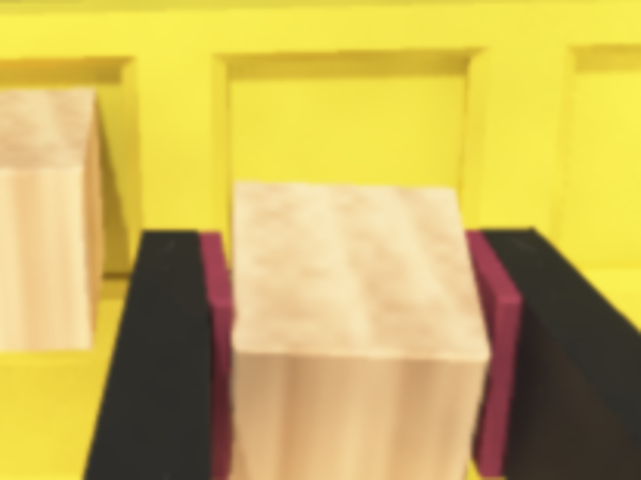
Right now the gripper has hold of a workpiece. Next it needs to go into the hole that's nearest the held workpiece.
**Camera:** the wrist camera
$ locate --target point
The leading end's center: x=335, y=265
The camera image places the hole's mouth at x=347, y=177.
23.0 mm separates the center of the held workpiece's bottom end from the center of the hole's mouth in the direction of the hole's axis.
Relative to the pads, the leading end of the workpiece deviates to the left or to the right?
Right
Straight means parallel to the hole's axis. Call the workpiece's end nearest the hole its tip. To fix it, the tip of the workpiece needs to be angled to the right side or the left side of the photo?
It needs to be angled to the left side.
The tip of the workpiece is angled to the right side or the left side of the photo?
It is angled to the right side.
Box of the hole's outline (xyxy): [226, 62, 473, 285]
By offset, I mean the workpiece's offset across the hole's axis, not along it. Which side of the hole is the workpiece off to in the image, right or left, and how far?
Left, 4 mm
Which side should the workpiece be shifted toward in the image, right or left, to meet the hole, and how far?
Right, 4 mm
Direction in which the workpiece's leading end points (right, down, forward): [0.05, -0.57, 0.82]
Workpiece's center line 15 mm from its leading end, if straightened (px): x=351, y=337
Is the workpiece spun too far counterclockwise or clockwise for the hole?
Clockwise
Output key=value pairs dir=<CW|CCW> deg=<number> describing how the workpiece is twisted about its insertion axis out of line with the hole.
dir=CW deg=2.2
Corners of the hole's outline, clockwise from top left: x=226, y=68, x=473, y=62, x=459, y=280, x=229, y=285
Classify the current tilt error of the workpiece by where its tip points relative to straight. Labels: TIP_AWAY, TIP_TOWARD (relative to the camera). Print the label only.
TIP_TOWARD
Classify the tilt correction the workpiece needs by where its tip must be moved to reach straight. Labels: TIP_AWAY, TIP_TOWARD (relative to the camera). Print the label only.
TIP_AWAY
